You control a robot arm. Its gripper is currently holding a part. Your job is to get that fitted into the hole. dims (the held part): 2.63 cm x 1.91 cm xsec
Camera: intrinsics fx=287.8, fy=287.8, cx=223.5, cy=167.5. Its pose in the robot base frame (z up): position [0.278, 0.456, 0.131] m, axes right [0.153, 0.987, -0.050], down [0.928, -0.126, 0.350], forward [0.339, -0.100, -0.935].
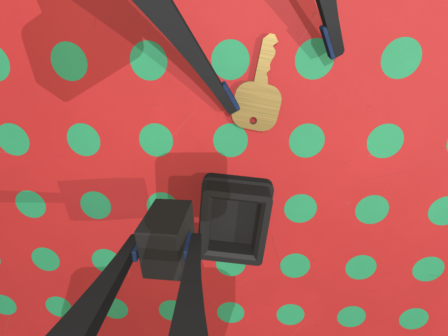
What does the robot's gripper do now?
Tilt the part's back end 3.1° to the right and 5.2° nearer to the camera, pivoting on its leading end. Roll it 6.5° clockwise, as seen from its back end. Shift the part 31.6 mm to the right and 3.2 mm further from the camera. Then slide it straight in.

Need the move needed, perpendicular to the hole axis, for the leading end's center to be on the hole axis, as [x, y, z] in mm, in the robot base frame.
[13.8, 28.6, 0.0]

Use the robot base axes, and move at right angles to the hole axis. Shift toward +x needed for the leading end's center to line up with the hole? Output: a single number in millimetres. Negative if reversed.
13.8

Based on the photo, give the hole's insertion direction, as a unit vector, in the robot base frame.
[0.00, 0.00, -1.00]
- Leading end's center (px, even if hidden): (176, 220)
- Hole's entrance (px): (233, 229)
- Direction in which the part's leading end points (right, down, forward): [0.12, -0.42, 0.90]
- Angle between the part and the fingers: 9.5°
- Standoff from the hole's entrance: 6.4 mm
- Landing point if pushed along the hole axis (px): (178, 213)
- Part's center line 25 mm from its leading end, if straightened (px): (165, 248)
